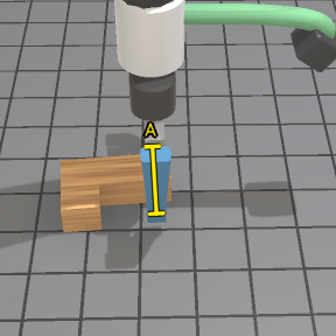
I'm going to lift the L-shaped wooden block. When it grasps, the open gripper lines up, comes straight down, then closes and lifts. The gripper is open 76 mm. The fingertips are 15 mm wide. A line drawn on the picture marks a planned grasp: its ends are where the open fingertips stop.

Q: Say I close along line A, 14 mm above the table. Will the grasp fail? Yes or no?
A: No
